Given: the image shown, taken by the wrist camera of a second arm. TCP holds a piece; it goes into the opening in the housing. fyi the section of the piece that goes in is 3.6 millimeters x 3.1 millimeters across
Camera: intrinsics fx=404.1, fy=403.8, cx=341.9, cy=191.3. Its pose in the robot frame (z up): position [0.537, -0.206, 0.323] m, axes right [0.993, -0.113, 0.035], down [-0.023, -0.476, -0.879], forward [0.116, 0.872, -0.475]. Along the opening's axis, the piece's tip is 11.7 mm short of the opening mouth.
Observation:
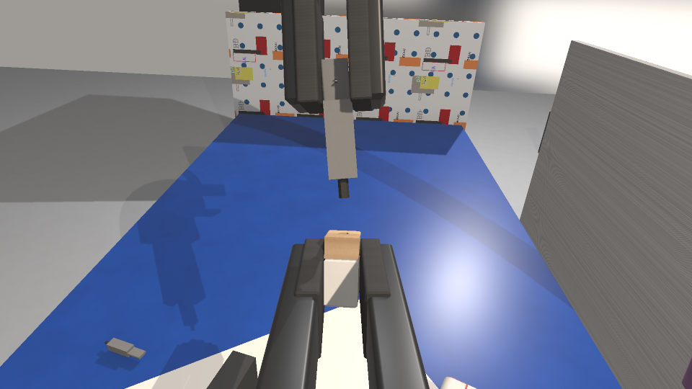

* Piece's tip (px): [344, 198]
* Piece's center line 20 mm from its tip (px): [339, 139]
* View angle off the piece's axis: 87°
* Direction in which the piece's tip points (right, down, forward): [0.07, 1.00, 0.03]
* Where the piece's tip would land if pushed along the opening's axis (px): [343, 232]

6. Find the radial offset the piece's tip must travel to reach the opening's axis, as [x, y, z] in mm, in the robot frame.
[-0.3, -1.9, 0.8]

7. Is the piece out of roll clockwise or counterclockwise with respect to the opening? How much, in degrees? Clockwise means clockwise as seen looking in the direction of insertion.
Unclear from this view: probably between 17° clockwise and 27° counterclockwise. I'd look again from closer, or from another side.

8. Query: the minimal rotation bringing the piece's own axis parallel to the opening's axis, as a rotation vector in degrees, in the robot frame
[4, 5, -2]

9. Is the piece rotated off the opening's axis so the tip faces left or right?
Right

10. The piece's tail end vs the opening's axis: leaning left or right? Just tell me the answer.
Left

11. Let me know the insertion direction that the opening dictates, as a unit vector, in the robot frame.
[-0.03, -0.40, -0.92]

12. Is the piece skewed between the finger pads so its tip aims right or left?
Right

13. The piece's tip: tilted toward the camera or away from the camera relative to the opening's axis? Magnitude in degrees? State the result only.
3° toward

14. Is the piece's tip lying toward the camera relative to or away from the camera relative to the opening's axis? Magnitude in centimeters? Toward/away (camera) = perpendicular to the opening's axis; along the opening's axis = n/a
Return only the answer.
0.21 cm away
